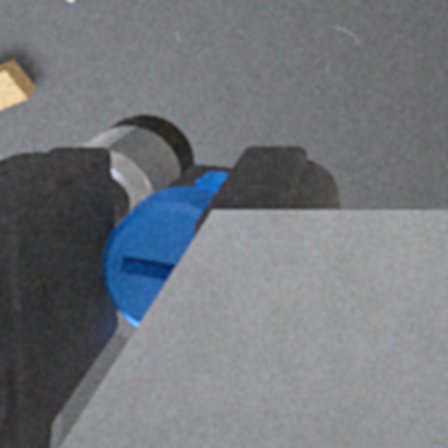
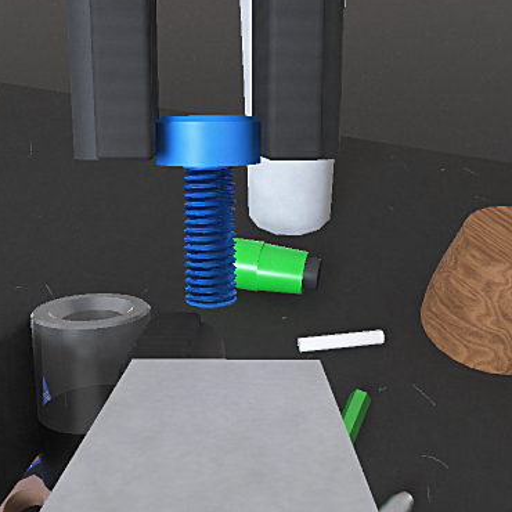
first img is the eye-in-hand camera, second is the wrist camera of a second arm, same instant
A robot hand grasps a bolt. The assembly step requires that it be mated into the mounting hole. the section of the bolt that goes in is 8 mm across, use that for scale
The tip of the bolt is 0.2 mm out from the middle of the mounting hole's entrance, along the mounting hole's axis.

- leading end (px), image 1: (218, 197)
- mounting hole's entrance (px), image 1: (95, 207)
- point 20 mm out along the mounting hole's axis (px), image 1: (38, 258)
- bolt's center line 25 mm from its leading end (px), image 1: (174, 263)
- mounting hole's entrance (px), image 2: (91, 308)
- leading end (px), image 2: (211, 301)
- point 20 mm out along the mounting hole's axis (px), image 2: (84, 172)
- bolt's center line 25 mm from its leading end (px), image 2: (208, 134)
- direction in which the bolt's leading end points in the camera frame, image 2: [0.01, 0.98, 0.20]
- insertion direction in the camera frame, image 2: [0.00, 0.98, 0.19]
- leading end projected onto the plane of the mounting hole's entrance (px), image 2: (211, 302)
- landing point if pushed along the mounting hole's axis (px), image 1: (218, 197)

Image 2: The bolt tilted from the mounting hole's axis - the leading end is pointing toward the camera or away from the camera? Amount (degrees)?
0.0°

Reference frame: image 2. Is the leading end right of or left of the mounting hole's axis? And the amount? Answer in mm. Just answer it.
right, 17.8 mm

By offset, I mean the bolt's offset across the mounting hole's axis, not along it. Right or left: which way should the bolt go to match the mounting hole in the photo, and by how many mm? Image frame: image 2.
Left, 17.8 mm

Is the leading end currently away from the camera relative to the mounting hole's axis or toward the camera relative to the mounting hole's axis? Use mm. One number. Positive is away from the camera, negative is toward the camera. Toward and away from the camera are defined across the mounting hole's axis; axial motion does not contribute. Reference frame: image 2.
0.4

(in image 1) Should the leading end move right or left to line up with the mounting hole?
left
